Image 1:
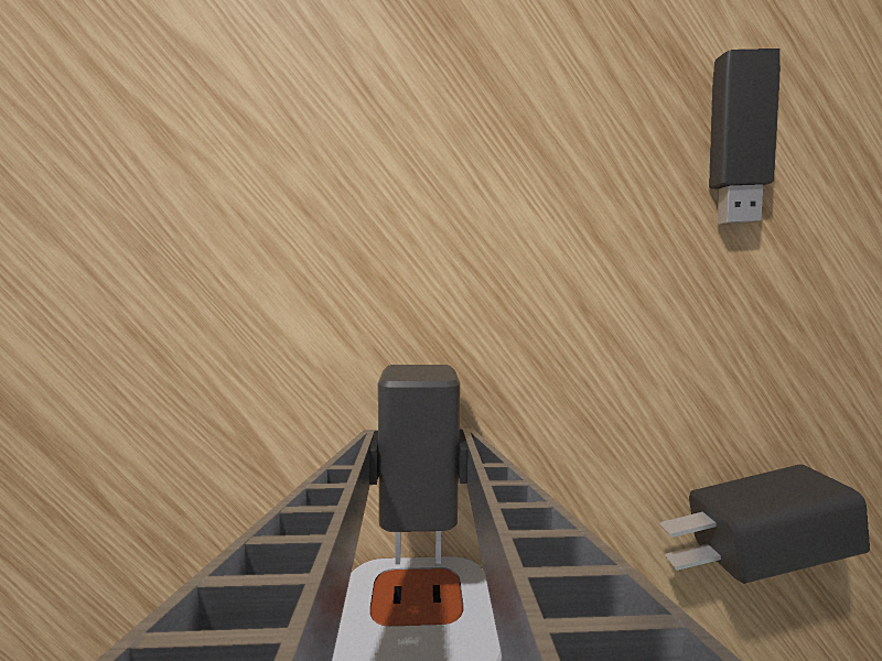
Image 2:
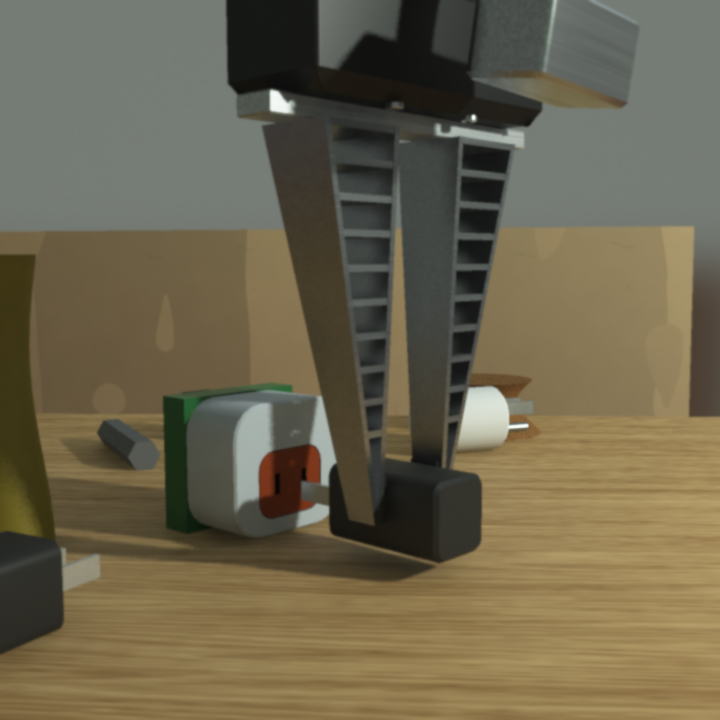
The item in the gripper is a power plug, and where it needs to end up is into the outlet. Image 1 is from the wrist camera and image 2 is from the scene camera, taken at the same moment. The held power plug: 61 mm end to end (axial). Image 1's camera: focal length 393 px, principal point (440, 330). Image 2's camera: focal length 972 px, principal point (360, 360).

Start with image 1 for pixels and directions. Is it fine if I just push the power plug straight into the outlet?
Yes. It's lined up and straight, so guide it straight in.
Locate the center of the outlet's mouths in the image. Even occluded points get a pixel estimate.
(417, 594)
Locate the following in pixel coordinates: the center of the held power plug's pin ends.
(418, 558)
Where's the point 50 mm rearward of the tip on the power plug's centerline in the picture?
(419, 407)
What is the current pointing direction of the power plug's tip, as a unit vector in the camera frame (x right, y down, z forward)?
[-0.01, 0.99, 0.13]
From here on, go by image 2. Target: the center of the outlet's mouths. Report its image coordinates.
(290, 480)
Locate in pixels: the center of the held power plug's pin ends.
(315, 486)
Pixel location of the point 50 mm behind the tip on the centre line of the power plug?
(431, 511)
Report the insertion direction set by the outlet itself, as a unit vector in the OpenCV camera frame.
[-0.73, -0.06, 0.68]
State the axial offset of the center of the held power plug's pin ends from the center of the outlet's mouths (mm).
12.7 mm
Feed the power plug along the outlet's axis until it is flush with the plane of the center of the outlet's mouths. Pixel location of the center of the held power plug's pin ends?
(290, 481)
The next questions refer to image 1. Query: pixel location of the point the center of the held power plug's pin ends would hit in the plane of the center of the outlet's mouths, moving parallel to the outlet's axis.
(418, 593)
